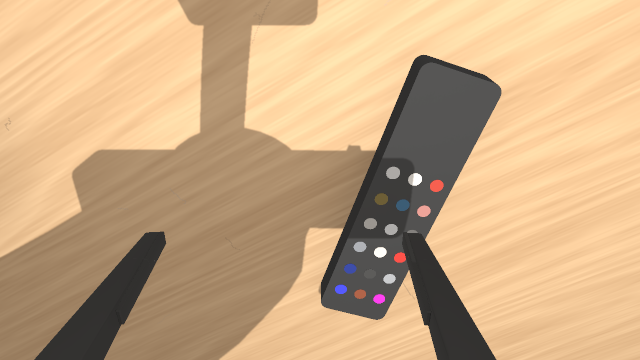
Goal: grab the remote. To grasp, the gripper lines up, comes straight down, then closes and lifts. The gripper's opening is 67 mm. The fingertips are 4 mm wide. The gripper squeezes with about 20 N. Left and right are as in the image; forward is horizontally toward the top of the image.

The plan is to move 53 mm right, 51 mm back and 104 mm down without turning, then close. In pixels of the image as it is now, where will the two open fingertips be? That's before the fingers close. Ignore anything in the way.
[338, 203] and [461, 203]

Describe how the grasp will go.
It's held firmly, and lifts cleanly.
